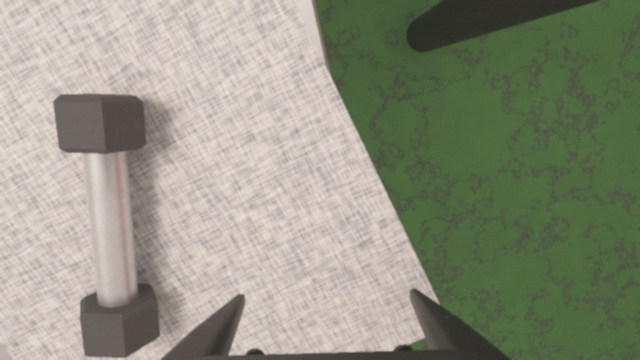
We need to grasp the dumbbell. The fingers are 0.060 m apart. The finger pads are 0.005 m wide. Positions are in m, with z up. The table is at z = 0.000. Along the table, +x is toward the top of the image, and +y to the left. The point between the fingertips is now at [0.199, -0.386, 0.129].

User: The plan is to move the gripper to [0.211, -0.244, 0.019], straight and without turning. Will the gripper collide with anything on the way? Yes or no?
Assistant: No

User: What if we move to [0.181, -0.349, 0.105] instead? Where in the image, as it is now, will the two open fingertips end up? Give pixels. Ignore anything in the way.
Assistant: [172, 307] and [310, 303]

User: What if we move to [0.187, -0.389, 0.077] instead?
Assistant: [270, 265] and [391, 261]

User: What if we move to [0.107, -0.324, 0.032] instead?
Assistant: [184, 347] and [275, 344]
